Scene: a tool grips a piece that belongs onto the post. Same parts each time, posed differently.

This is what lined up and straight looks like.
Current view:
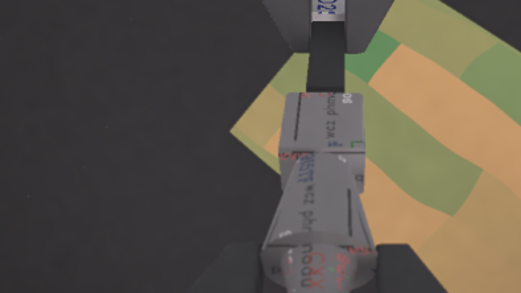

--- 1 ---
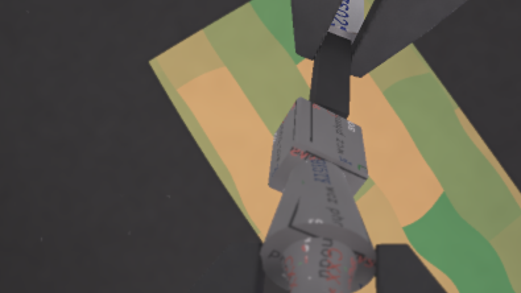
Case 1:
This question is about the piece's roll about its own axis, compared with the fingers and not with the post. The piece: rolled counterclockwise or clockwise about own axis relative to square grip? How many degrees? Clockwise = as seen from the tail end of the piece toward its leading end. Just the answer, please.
31° clockwise
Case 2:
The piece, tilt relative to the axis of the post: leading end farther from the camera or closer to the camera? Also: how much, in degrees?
11° farther
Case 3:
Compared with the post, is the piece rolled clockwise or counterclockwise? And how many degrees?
7° clockwise
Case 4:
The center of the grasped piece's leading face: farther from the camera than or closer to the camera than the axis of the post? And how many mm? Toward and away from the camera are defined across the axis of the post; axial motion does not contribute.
2.3 mm closer
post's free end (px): [328, 115]
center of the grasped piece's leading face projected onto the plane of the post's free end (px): [319, 109]

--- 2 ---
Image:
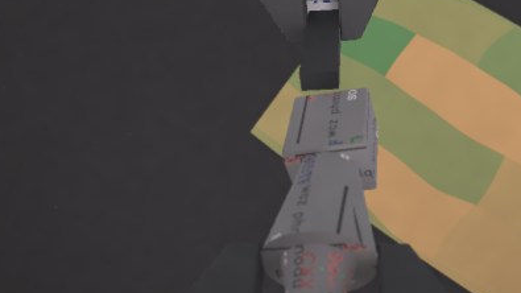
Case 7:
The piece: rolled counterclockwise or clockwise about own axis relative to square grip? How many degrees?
13° counterclockwise
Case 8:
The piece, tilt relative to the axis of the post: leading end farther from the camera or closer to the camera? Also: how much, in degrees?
1° closer
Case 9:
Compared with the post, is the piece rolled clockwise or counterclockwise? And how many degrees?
8° counterclockwise
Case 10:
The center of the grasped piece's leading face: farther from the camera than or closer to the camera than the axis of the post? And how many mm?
2.6 mm farther
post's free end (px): [319, 81]
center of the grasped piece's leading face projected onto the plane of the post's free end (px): [337, 89]

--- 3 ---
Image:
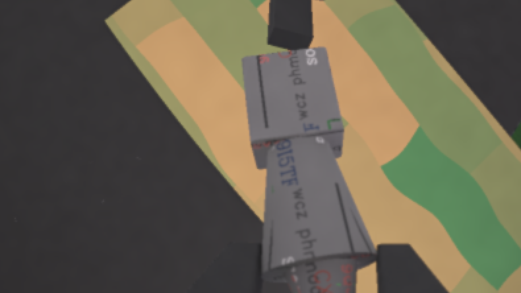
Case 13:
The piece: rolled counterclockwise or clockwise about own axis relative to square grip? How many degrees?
2° clockwise
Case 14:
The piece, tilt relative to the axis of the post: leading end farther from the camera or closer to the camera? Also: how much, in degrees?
13° closer
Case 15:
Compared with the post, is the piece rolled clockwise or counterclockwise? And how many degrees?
22° counterclockwise
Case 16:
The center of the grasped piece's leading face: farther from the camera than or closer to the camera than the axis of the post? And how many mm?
1.3 mm closer
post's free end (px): [290, 40]
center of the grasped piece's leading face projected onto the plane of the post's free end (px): [285, 37]

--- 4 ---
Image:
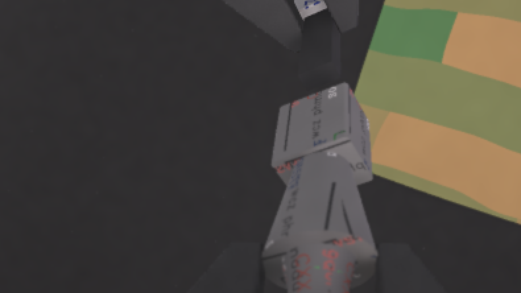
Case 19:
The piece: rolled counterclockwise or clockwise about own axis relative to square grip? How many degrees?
25° counterclockwise
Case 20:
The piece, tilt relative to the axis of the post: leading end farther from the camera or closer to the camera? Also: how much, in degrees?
2° closer
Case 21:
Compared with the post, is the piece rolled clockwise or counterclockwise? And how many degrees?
0°
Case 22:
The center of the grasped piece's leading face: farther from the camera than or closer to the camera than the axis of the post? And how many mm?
3.7 mm farther
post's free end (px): [319, 76]
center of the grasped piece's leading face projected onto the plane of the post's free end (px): [325, 86]

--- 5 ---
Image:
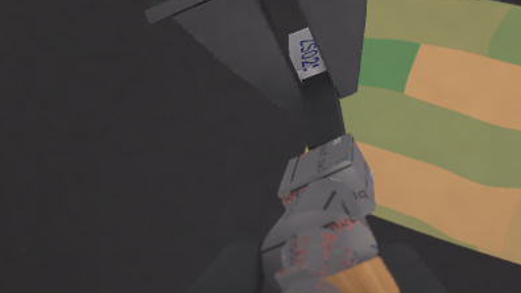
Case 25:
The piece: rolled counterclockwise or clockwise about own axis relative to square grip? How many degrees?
27° counterclockwise
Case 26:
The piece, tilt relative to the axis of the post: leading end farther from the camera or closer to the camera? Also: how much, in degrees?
20° farther
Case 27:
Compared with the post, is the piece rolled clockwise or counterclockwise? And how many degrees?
6° counterclockwise
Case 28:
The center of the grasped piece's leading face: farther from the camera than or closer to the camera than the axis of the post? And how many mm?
0.1 mm farther
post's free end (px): [328, 149]
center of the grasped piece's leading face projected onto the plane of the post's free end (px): [328, 149]

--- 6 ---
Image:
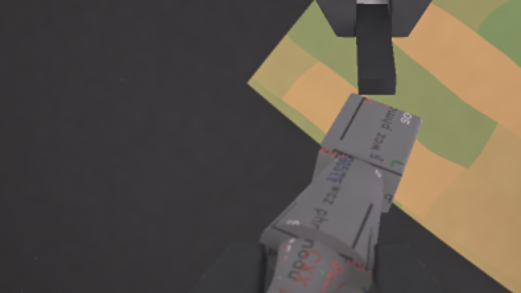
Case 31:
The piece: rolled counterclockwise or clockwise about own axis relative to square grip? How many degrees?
12° clockwise
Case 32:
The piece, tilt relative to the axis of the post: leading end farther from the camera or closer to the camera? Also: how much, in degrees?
12° farther
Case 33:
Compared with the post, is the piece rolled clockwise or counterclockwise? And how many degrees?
10° clockwise
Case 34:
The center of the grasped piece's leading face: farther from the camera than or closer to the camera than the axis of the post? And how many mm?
0.2 mm farther
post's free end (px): [377, 87]
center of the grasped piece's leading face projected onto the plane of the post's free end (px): [377, 87]

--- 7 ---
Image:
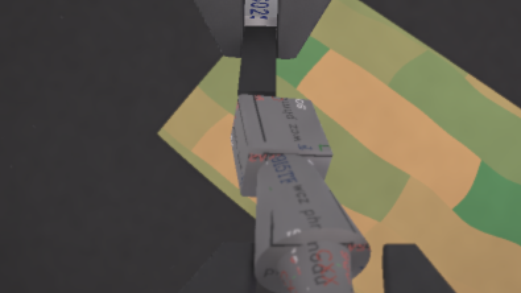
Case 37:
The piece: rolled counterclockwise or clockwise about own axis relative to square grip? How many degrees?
16° clockwise
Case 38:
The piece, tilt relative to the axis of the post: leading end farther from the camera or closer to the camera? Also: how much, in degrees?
1° farther
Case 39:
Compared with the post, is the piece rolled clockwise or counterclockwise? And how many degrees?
11° clockwise
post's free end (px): [256, 100]
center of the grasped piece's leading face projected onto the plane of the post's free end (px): [270, 99]
